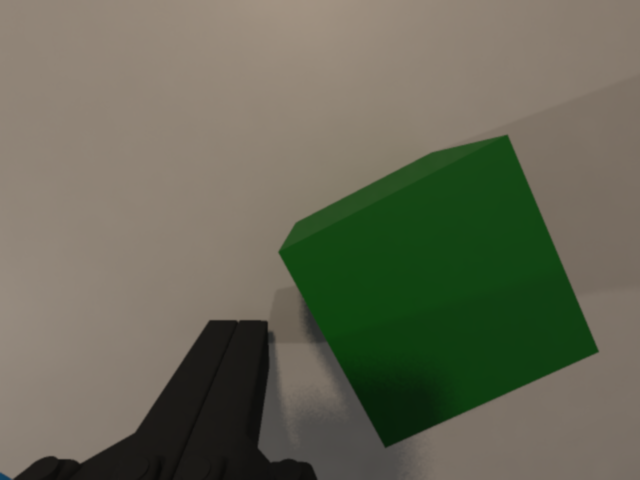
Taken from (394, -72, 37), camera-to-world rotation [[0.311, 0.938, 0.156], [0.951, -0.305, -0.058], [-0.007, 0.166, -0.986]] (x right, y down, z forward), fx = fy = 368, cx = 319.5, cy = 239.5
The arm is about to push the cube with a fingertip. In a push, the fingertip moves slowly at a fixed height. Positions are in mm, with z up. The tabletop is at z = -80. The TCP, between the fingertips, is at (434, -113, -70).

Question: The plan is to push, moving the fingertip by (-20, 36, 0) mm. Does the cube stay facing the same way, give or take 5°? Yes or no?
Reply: No

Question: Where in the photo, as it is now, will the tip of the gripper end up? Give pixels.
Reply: (329, 249)

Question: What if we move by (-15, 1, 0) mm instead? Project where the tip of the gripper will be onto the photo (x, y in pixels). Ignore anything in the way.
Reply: (225, 299)

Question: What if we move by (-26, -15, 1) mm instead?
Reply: (163, 284)
